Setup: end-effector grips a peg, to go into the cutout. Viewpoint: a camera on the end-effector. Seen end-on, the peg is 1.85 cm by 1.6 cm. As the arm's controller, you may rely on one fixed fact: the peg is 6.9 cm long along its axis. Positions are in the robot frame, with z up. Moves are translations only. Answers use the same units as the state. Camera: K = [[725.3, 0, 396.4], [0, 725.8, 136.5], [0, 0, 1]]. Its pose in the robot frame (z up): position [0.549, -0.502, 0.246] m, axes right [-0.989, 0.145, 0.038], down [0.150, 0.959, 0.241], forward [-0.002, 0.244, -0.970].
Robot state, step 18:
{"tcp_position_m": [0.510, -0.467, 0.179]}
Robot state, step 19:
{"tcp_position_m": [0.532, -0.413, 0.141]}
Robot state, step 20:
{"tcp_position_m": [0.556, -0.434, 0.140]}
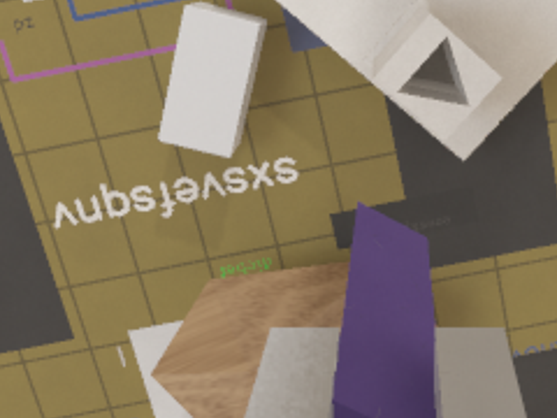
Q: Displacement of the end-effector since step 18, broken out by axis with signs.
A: [0.046, 0.033, -0.039]

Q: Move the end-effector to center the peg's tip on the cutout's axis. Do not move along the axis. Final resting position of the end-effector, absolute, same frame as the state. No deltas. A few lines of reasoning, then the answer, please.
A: Now at [0.556, -0.434, 0.140]
Move by [-0.020, -0.030, 0.000]
x: 0.556 - 0.020 = 0.536
y: -0.434 - 0.030 = -0.464
z: 0.140 + 0.000 = 0.140
Final answer: [0.536, -0.464, 0.140]

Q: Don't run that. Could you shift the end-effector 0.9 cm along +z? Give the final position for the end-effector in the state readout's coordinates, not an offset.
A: [0.556, -0.434, 0.149]
